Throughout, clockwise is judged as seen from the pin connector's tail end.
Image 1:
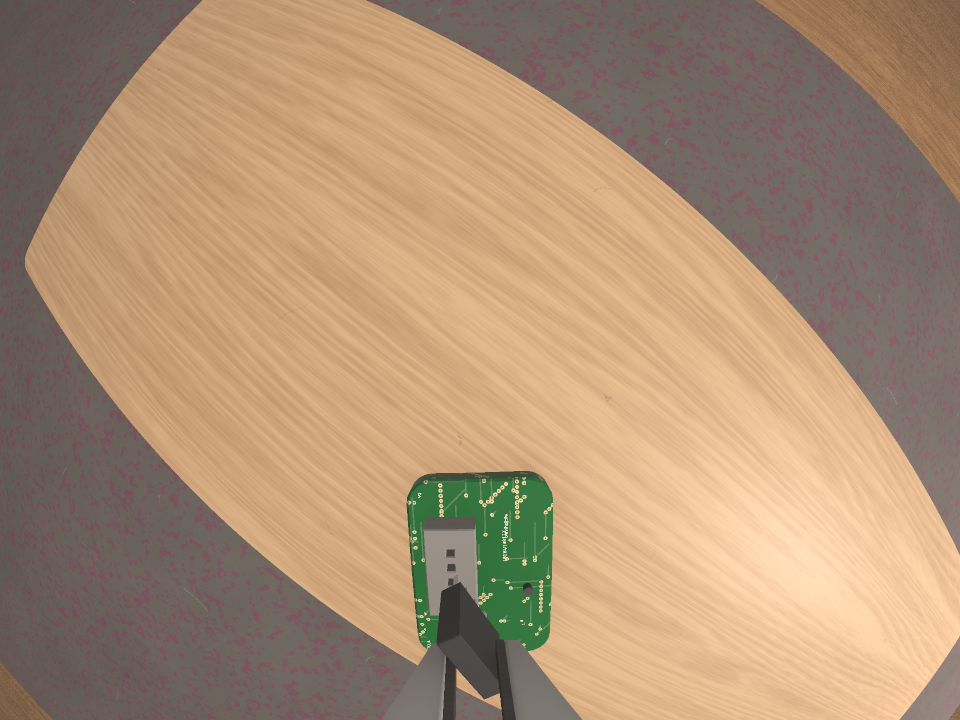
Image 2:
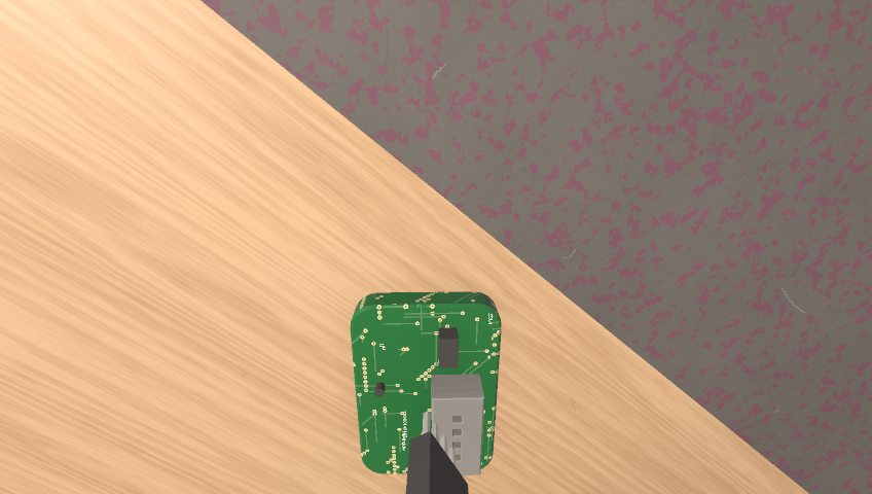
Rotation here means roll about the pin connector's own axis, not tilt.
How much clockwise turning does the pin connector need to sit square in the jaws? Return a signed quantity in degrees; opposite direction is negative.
+29
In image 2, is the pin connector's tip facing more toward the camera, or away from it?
away
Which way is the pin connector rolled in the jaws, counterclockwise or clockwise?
counterclockwise
